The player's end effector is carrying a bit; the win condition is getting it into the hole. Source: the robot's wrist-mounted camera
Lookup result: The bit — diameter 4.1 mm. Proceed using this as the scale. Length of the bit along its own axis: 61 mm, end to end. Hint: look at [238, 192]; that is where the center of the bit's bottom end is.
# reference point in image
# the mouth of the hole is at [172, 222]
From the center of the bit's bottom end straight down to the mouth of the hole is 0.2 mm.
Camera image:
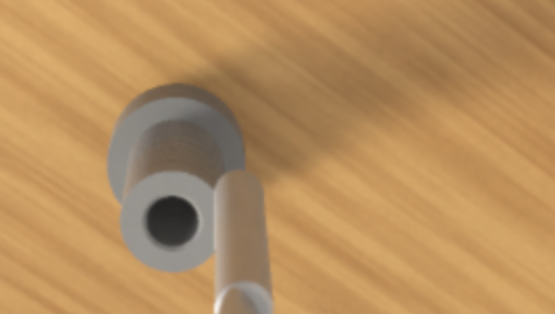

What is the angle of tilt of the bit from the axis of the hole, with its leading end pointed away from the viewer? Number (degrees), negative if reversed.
0

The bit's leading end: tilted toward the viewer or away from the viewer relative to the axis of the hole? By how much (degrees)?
0°

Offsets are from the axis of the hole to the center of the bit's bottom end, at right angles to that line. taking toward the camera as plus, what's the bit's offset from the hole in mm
+2.8 mm

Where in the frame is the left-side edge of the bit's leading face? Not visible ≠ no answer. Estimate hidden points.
[219, 192]

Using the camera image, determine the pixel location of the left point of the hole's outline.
[145, 222]

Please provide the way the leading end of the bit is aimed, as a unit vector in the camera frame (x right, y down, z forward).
[0.00, -0.47, 0.88]

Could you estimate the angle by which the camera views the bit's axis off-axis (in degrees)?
17

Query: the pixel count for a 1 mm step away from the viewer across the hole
11.3

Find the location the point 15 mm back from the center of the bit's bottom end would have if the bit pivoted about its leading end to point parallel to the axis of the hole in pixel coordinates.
[241, 252]

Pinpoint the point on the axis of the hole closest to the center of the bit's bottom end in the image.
[172, 223]

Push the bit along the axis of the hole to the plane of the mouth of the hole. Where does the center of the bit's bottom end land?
[238, 191]
